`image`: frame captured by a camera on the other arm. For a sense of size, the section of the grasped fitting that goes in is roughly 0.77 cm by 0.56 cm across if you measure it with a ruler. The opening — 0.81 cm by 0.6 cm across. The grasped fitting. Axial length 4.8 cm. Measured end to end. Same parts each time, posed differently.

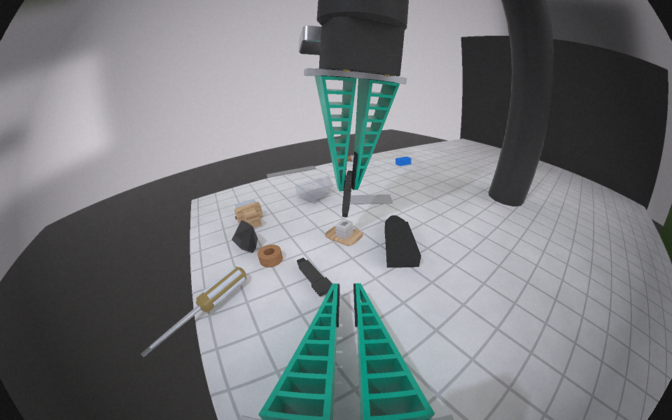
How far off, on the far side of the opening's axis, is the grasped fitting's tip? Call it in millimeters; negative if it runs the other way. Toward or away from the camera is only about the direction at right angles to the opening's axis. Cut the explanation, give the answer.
1.8
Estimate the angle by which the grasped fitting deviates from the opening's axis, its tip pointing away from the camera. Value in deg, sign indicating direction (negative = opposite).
5
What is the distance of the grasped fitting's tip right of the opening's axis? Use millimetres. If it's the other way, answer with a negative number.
1.4
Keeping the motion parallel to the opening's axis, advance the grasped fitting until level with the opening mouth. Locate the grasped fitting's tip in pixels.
(345, 222)

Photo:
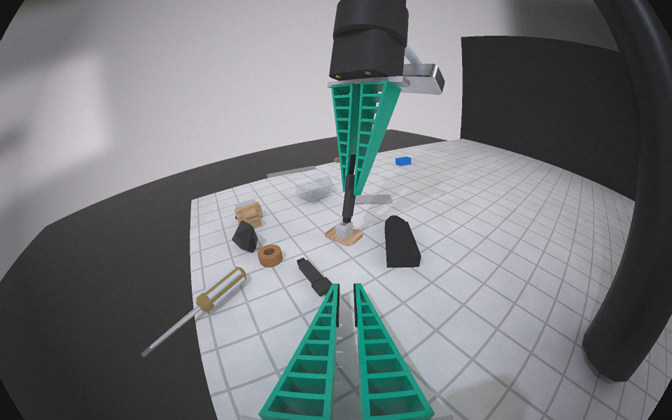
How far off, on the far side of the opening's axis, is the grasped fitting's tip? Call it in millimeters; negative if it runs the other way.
-8.7
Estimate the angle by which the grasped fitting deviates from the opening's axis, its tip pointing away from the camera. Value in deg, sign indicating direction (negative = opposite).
-11
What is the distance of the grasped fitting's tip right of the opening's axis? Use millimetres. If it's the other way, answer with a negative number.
2.6
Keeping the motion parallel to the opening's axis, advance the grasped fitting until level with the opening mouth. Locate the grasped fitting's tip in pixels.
(346, 227)

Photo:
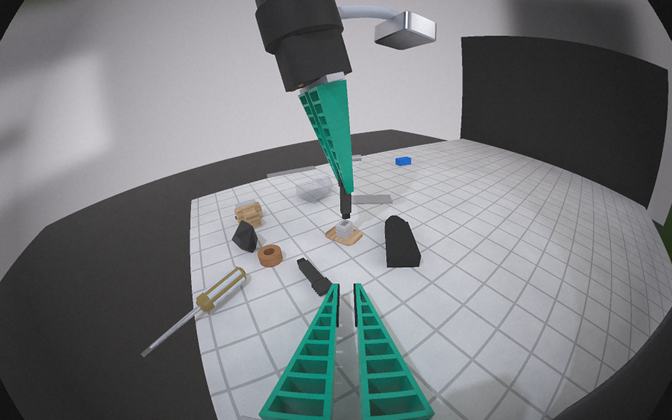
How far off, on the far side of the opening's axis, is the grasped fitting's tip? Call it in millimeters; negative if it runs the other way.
2.6
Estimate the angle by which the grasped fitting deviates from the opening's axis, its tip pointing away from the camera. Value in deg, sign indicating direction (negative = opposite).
-12
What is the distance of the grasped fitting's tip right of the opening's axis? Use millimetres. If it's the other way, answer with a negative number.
2.2
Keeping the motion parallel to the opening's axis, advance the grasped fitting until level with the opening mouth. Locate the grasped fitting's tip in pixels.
(346, 221)
